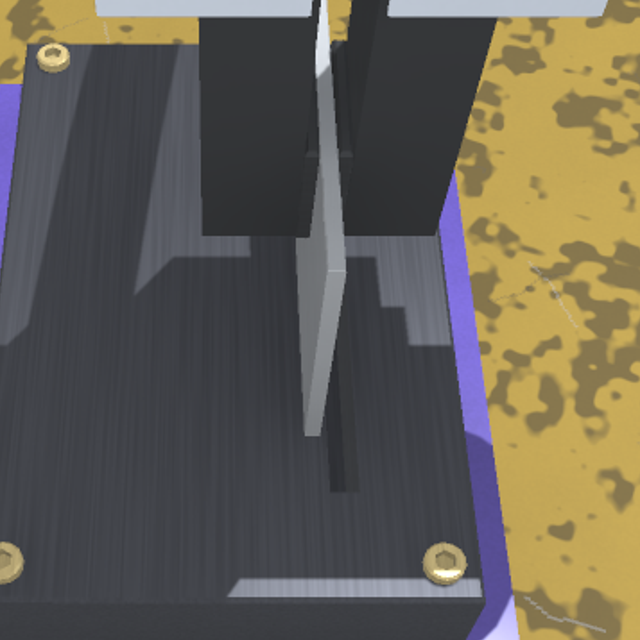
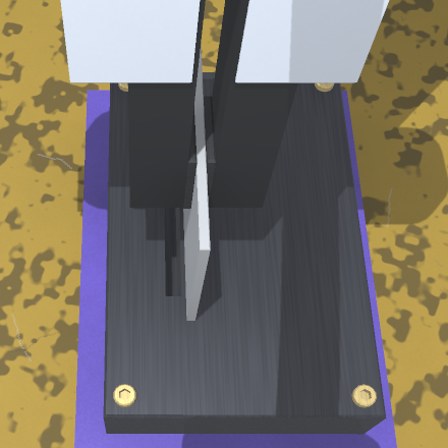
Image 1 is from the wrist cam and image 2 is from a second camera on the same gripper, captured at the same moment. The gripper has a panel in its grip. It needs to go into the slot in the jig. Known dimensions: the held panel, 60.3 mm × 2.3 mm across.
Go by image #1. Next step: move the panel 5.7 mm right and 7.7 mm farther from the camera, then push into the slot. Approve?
Not yet. That move goes the wrong way. Move the panel 5.7 mm right and 7.7 mm closer to the camera. Then guide it straight in.
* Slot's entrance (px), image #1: (334, 321)
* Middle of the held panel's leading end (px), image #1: (304, 279)
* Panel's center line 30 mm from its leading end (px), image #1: (320, 133)
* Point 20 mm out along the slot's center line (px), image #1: (348, 232)
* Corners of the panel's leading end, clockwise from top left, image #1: (291, 146), (304, 146), (319, 434), (304, 434)
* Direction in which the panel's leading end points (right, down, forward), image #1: [0.00, 0.46, 0.89]
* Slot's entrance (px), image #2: (171, 200)
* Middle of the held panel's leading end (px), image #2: (187, 224)
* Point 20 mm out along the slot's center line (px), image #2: (175, 153)
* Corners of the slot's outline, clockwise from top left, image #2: (162, 114), (177, 114), (181, 296), (165, 296)
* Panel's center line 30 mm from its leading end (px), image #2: (197, 154)
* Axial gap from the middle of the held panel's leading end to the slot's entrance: 0.1 mm
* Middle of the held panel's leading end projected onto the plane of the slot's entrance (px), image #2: (187, 225)
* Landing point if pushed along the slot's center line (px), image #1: (304, 280)
